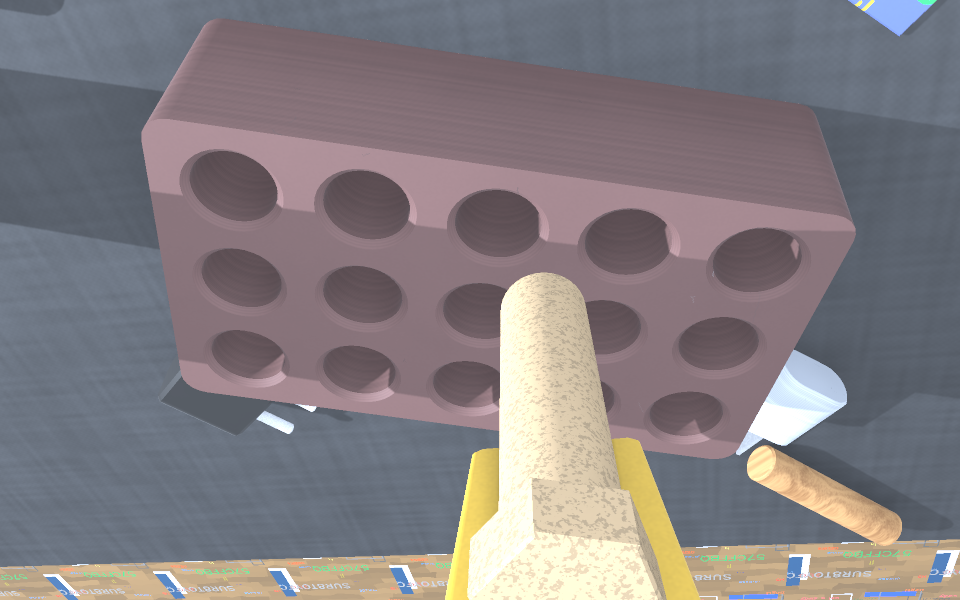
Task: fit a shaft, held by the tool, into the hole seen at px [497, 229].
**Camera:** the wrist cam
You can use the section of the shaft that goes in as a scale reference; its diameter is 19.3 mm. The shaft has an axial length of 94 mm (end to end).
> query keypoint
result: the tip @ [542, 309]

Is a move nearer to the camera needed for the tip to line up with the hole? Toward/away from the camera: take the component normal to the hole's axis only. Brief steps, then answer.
Tip at [542, 309], hole at [497, 229]
Gap along the axis ≈ 30.2 mm
Pushed straight in, it lands at [545, 224]
Its miss has a component of 7.9 px nearer to the camera
Scale that way ≈ 3.04 px/mm
Offset = 7.9 / 3.04 = 2.6 mm
So: no
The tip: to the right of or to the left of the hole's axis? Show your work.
Tip at [542, 309], hole at [497, 229]
Gap along the axis ≈ 30.2 mm
Pushed straight in, it lands at [545, 224]
Its miss has a component of 47.2 px to the right
Scale that way ≈ 3.95 px/mm
Offset = 47.2 / 3.95 = 11.9 mm
So: right
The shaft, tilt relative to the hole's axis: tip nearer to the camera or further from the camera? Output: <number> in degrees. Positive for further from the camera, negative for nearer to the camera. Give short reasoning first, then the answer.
If it were straight, the shaft would be seen about 45° from end-on
It's seen about 25° from end-on
Its rear end leans 45 - 25 = 20° nearer to the camera, so its tip points further from the camera
So: 20
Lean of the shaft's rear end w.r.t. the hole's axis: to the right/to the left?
right
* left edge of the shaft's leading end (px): [506, 307]
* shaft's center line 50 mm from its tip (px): [553, 429]
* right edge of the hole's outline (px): [541, 231]
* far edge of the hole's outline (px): [496, 261]
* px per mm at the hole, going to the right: 3.9
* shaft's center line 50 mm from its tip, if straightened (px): [537, 496]
